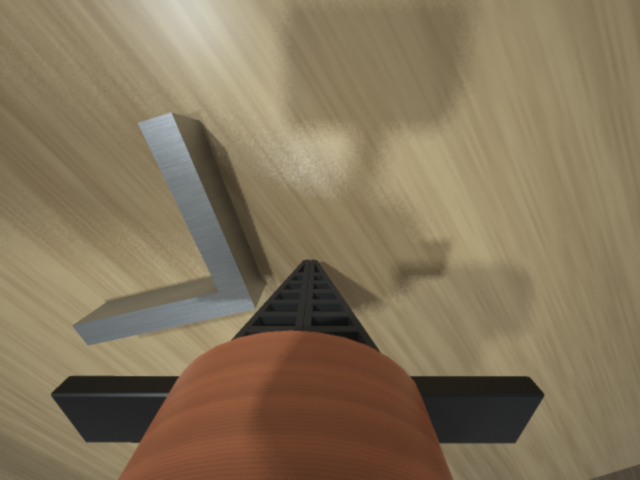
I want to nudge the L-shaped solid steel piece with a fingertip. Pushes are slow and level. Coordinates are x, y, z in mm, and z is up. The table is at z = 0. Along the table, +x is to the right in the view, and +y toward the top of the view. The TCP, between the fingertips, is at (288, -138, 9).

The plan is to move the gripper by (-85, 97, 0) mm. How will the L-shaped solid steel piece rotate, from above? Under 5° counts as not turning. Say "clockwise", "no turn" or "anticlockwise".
anticlockwise

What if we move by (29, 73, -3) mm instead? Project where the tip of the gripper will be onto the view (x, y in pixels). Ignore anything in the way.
(363, 144)

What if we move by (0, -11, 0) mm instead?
(310, 283)

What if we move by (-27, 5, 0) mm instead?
(267, 261)
